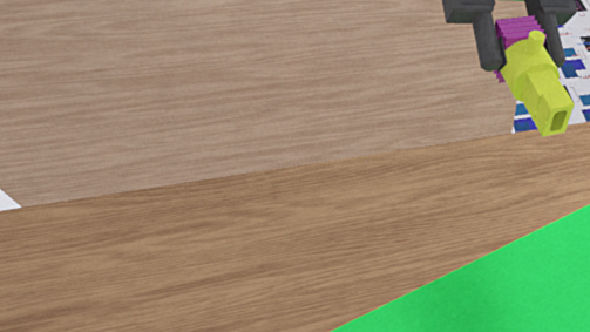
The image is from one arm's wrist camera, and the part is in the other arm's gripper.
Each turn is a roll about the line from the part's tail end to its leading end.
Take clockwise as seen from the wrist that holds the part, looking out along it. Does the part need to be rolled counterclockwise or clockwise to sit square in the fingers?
counterclockwise
